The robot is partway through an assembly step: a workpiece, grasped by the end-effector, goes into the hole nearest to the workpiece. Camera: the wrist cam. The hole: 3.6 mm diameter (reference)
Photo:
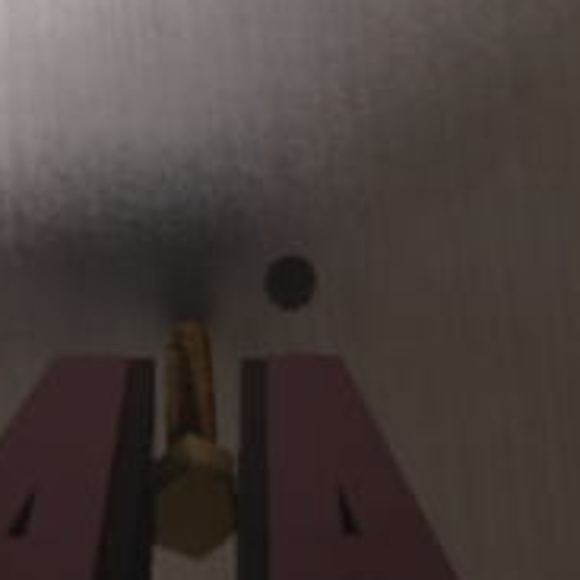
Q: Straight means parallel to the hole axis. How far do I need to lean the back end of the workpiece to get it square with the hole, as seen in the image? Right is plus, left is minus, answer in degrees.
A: 2°

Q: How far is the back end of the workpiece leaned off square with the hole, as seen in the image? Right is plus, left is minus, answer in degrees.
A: -2°

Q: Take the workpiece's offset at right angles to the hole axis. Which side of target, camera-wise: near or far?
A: Far.

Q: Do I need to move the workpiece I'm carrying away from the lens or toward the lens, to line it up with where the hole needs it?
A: I need to move it toward the lens.

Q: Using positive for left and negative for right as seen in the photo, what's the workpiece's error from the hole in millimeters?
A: +7.4 mm
